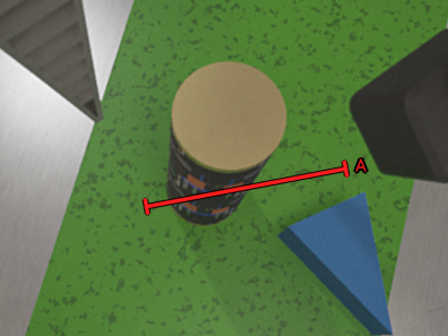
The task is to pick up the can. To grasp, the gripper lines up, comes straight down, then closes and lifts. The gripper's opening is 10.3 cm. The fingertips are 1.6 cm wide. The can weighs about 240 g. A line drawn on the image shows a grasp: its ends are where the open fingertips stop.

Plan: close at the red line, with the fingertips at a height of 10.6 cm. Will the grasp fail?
Yes
